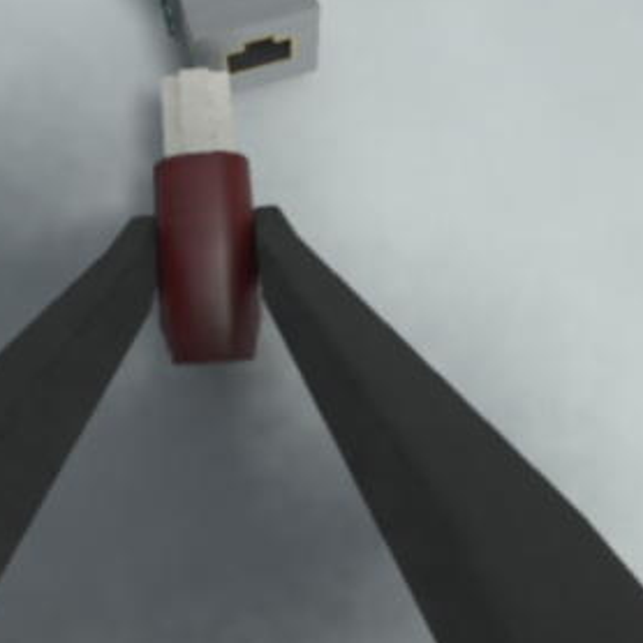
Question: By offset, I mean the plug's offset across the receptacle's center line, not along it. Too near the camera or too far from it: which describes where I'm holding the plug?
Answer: Too near the camera.
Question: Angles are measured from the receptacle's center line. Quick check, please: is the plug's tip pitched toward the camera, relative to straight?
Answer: Yes
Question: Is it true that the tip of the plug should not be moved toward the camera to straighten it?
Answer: Yes
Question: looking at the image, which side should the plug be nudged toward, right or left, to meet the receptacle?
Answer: right
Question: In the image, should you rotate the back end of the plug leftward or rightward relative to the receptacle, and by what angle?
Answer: Rightward, 12°
